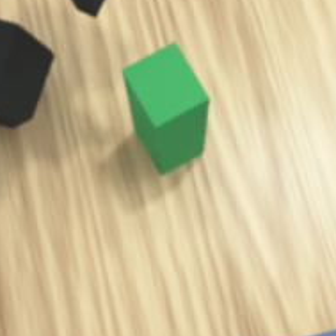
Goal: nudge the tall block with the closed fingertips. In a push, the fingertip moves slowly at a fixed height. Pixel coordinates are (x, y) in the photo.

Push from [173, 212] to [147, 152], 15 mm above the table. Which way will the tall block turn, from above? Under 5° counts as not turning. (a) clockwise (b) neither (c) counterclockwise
a

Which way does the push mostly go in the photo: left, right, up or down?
up
